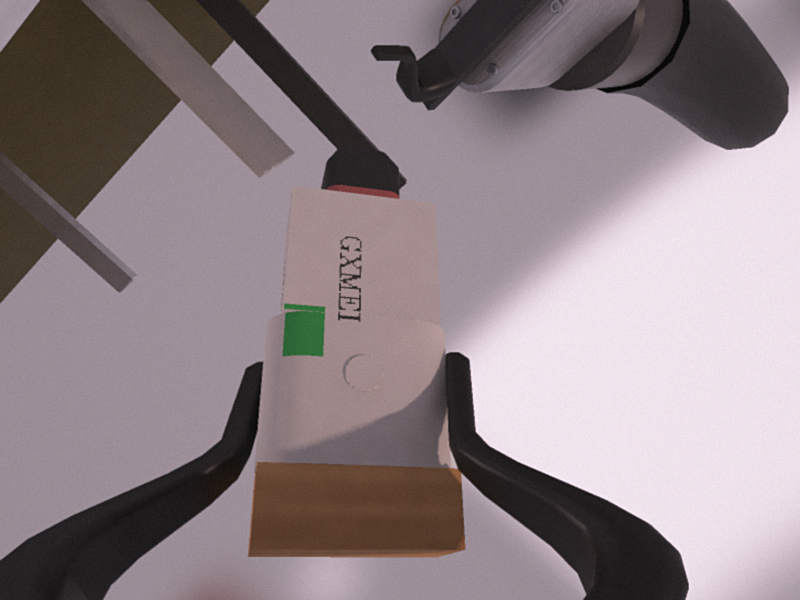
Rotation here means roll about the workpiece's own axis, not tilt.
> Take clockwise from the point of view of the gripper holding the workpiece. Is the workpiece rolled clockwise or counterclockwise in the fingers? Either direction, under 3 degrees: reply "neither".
clockwise
